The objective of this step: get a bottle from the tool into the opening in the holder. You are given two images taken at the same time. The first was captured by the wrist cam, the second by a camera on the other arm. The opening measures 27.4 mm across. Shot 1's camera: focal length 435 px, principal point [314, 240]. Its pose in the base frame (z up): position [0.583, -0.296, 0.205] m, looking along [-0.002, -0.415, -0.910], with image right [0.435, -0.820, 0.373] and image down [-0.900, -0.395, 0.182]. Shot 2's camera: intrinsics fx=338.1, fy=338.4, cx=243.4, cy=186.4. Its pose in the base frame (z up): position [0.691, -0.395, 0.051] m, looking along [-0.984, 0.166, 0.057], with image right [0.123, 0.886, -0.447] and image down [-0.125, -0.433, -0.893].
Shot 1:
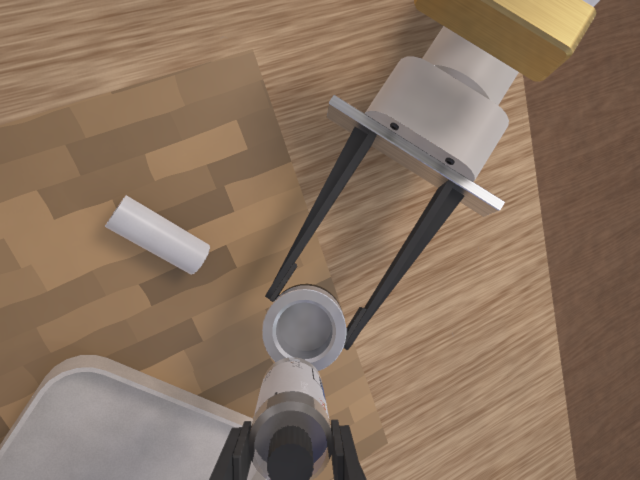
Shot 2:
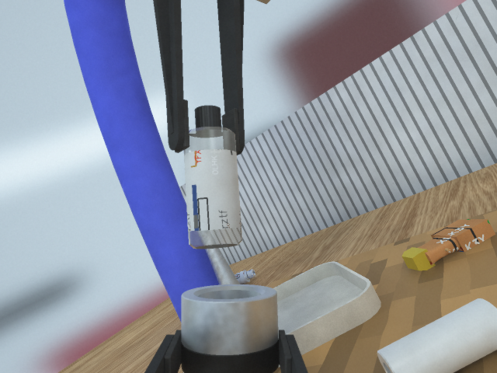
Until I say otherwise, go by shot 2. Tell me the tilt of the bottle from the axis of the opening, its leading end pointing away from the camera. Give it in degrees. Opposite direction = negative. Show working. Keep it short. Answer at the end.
If it were straight, the bottle would be seen about 87° from end-on
It's seen about 85° from end-on
Its tail end leans 87 - 85 = 2° nearer to the camera, so its leading end points further from the camera
Answer: 2

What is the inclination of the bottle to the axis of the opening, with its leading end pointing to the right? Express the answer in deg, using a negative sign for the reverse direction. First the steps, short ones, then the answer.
Leading end at [216, 246]
50 mm back along its center line: [209, 146]
If it were straight, that would be at [214, 147]
The difference has a component of 4.8 px to the left
At about 1.97 px/mm, that's 4.8 / 1.97 = 2.4 mm
Its tail end leans asin(2.4 / 50) = 3° that way, so its leading end points to the right
Answer: 3

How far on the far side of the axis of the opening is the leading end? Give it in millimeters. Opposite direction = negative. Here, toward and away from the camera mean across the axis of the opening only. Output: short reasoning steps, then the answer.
Leading end at [216, 246], opening at [229, 291]
Gap along the axis ≈ 18.5 mm
Pushed straight in, it lands at [216, 284]
Its miss has a component of 7.4 px further from the camera
Scale that way ≈ 0.38 px/mm
Offset = 7.4 / 0.38 = 19.5 mm
Answer: 19.5
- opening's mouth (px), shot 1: [304, 331]
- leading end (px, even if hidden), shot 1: [292, 386]
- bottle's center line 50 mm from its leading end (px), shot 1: [291, 436]
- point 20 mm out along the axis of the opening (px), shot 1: [302, 340]
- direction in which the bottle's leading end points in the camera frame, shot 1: [-0.04, 0.01, 1.00]
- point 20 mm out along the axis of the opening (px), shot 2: [228, 244]
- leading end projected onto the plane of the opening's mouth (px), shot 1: [294, 373]
